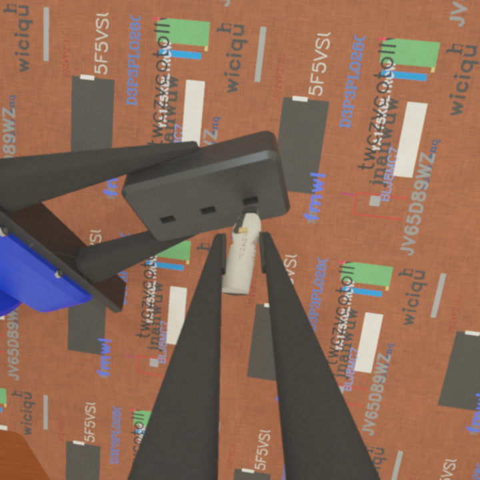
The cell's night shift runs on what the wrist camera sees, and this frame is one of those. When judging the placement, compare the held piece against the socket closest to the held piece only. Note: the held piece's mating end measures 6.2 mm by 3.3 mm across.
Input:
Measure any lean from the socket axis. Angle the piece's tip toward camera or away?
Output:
away
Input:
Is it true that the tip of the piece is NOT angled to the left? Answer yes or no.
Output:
yes
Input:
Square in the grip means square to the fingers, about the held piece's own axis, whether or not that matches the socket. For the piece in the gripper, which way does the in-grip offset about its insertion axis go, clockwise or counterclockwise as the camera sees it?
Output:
counterclockwise
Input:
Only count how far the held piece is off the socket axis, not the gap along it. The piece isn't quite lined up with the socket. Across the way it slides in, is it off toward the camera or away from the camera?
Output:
away
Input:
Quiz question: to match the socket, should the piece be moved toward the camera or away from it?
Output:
Toward it
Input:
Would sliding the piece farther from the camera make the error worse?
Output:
Yes
